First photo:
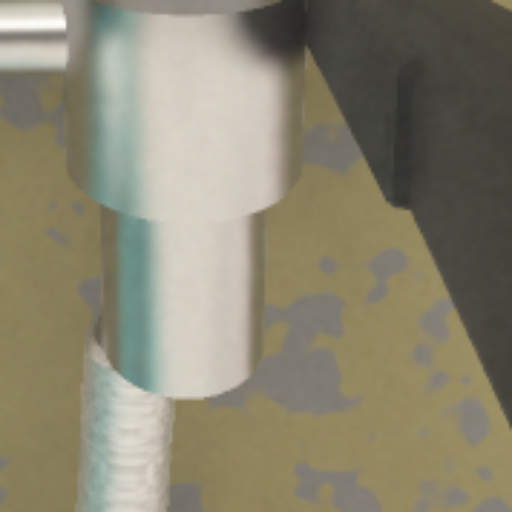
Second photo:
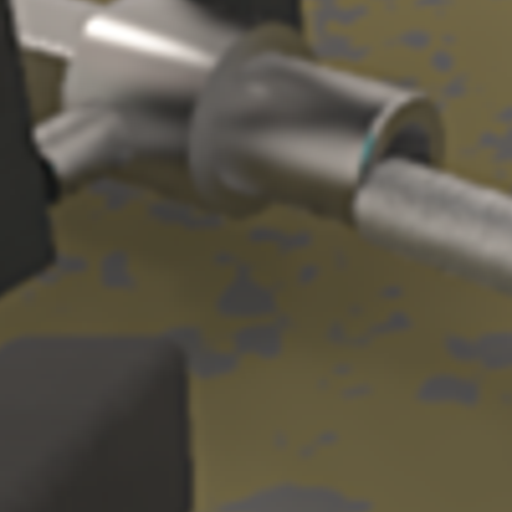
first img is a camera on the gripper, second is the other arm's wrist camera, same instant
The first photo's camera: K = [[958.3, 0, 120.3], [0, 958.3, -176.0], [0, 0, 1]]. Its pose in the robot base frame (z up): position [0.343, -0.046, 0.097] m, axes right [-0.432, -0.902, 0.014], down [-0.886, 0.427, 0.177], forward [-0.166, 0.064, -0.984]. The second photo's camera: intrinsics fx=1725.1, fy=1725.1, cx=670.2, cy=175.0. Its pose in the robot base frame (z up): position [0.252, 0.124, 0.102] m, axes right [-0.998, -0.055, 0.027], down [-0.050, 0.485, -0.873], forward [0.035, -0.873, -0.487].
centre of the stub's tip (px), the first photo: (132, 333)
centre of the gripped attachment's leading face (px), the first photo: (182, 340)
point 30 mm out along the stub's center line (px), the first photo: (149, 26)
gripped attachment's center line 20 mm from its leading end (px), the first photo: (182, 136)
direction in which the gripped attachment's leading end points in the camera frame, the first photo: [0.01, 0.98, 0.18]
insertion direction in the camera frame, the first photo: [-0.05, 0.98, 0.18]
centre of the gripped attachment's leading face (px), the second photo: (404, 166)
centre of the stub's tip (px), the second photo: (380, 199)
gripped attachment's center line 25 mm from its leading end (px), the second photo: (209, 107)
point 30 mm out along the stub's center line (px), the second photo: (159, 119)
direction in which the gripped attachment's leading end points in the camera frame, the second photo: [0.88, 0.25, -0.40]
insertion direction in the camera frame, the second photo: [0.85, 0.27, -0.45]
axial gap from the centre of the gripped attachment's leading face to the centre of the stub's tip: 0.6 mm
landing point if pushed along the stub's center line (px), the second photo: (409, 167)
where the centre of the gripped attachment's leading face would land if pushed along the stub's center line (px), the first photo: (182, 345)
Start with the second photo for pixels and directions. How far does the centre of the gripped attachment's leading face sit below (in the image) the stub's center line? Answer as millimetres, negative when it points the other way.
-3.9
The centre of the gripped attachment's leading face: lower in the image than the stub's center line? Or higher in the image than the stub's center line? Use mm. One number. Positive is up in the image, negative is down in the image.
3.9
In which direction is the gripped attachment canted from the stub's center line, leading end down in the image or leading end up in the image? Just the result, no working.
up
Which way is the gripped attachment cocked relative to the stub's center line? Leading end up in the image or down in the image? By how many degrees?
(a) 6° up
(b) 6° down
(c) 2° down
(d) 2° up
d
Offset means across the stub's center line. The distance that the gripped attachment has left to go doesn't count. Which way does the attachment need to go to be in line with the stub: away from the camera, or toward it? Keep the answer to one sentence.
It needs to go toward the camera.
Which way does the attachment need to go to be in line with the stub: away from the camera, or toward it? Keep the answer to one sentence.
It needs to go toward the camera.
